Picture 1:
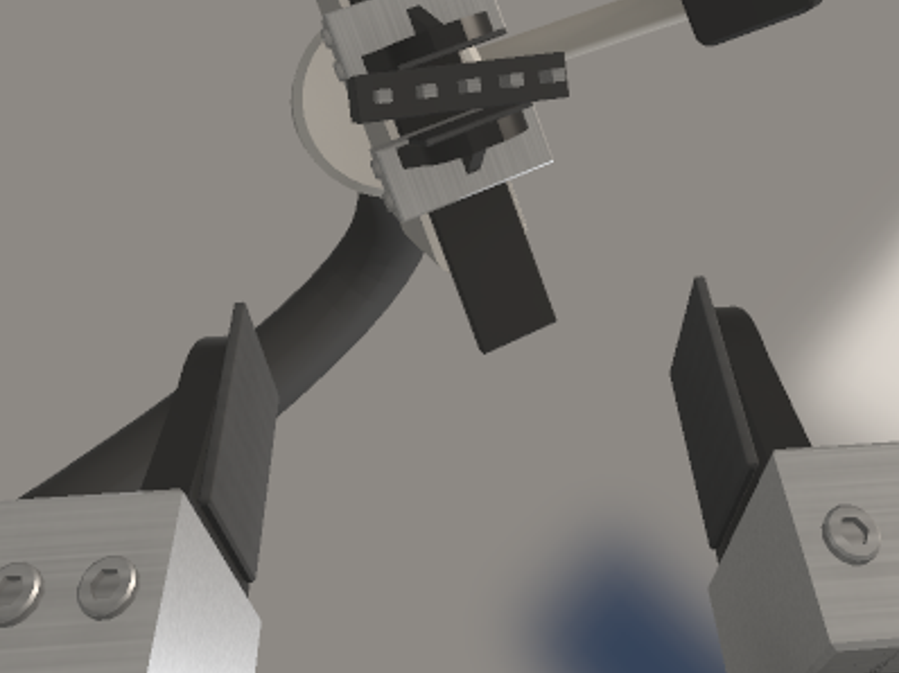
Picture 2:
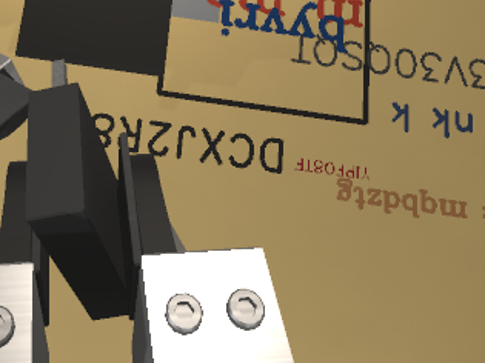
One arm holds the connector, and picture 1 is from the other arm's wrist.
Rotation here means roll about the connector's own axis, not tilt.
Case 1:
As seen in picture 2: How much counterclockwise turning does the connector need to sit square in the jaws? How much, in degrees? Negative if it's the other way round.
-13.2

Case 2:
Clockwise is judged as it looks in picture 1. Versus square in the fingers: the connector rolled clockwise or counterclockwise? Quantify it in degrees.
13.2° clockwise

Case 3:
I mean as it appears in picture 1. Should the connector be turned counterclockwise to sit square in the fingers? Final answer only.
Yes

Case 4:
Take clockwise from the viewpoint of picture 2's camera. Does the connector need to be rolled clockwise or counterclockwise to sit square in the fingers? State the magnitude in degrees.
13.2° clockwise
